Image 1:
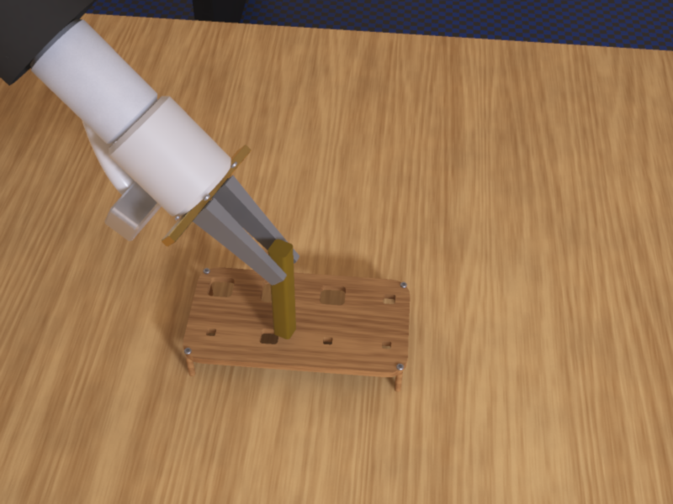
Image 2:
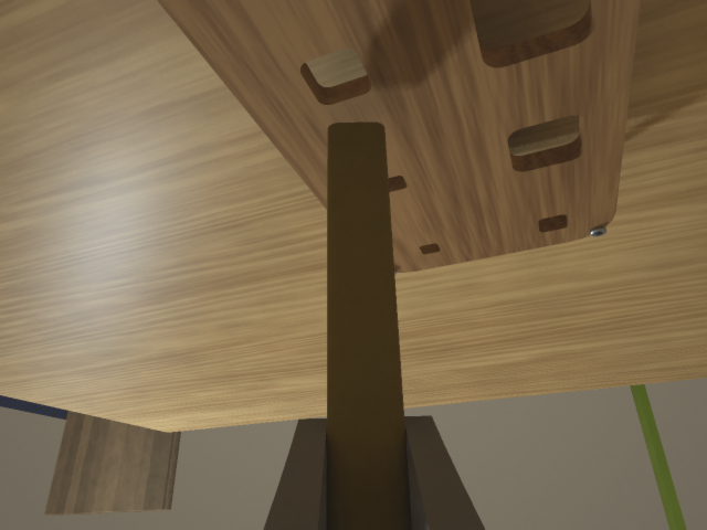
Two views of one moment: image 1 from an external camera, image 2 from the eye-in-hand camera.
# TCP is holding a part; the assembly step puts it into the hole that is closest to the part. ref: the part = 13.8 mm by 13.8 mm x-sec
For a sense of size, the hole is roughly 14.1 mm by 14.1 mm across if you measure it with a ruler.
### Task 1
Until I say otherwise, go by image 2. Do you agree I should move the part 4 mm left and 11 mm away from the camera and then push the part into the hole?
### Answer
No. That move goes the wrong way. Turn the part 21 deg counterclockwise, as seen from its tail end. Move the part 4 mm left and 11 mm toward the camera. Then guide it straight in.
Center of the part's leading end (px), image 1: (285, 330)
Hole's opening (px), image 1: (269, 336)
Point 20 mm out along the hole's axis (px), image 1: (268, 320)
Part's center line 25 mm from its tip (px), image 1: (283, 310)
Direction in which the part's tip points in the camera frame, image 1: [-0.01, 0.66, 0.75]
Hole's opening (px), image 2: (336, 78)
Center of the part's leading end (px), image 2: (356, 142)
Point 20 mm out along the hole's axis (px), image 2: (337, 144)
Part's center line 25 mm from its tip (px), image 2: (359, 228)
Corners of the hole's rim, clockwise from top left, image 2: (295, 65), (353, 45), (374, 90), (322, 107)
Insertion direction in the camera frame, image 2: [-0.02, -0.89, 0.46]
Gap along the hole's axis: 9 mm
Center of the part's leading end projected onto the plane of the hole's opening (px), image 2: (355, 113)
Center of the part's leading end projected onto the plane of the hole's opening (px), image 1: (285, 337)

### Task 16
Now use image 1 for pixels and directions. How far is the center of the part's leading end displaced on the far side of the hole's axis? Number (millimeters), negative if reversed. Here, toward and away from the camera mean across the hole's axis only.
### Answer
-2

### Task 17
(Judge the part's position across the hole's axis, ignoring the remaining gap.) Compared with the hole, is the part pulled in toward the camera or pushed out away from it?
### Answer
Pulled in

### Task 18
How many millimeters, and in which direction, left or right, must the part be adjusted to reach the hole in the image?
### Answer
12 mm, left

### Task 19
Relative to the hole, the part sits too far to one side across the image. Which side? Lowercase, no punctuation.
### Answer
right
